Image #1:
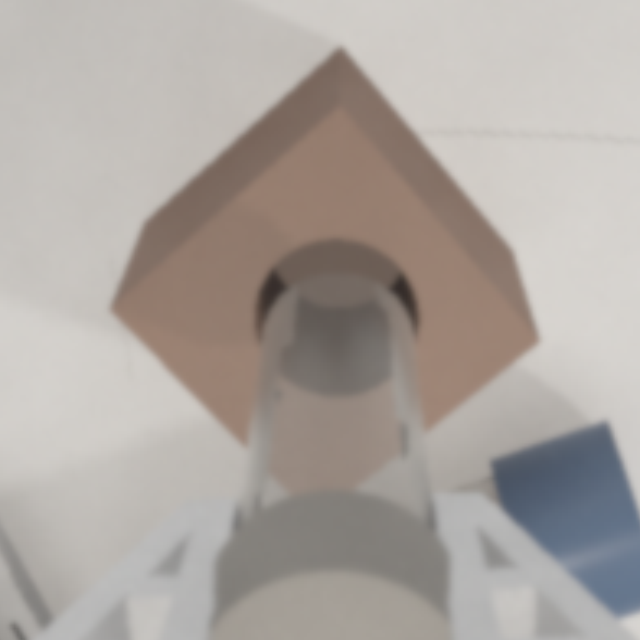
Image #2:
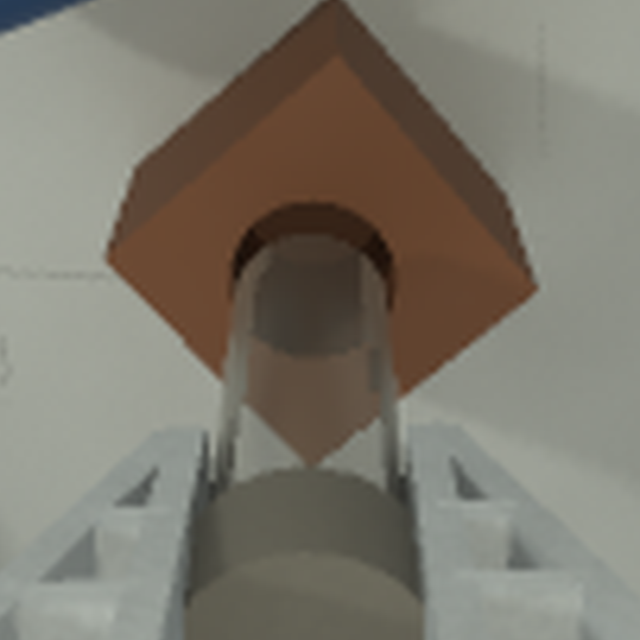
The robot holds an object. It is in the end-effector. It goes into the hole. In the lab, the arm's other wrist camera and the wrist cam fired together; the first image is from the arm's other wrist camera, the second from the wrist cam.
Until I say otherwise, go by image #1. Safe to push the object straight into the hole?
Yes. It's lined up and straight, so push it straight in.
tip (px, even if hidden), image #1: (338, 342)
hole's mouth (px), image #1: (336, 319)
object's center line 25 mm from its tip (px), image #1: (337, 448)
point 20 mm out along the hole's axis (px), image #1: (335, 395)
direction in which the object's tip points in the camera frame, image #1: [-0.04, -0.47, 0.88]
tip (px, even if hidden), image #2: (310, 303)
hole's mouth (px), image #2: (313, 281)
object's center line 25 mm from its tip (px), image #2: (309, 415)
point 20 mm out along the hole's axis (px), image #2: (312, 362)
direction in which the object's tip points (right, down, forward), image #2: [-0.03, -0.47, 0.88]
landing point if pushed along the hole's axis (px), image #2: (311, 280)
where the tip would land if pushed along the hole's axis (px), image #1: (338, 320)
